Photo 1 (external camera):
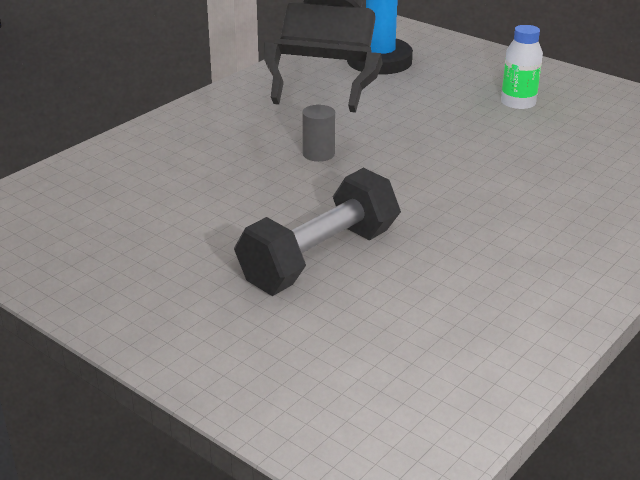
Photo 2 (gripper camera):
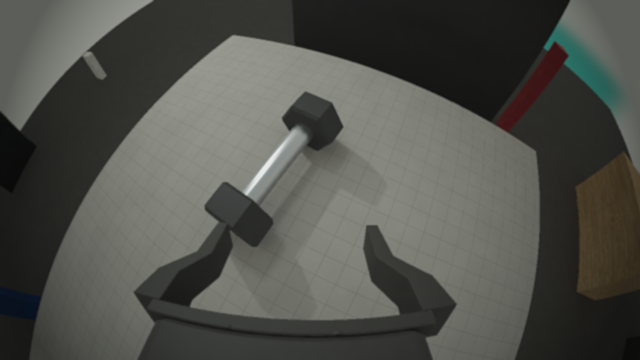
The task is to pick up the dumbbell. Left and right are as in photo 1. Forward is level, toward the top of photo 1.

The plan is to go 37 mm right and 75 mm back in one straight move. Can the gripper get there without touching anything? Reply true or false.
true
